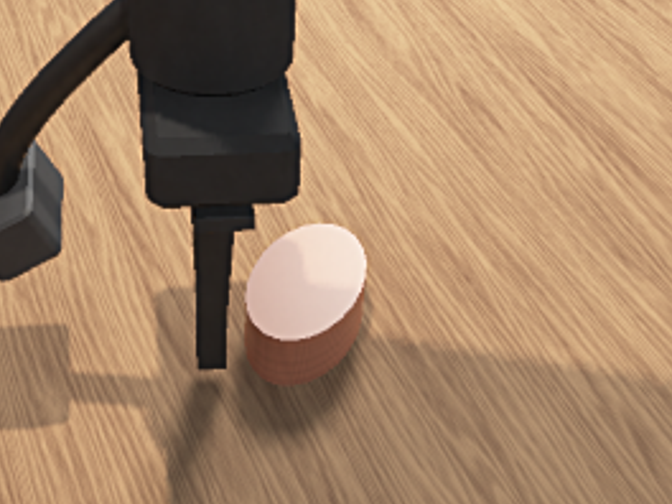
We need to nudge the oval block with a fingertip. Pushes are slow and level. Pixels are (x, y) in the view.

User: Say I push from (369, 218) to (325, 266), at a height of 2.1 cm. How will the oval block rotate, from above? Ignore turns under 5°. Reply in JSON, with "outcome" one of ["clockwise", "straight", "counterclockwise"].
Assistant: {"outcome": "straight"}
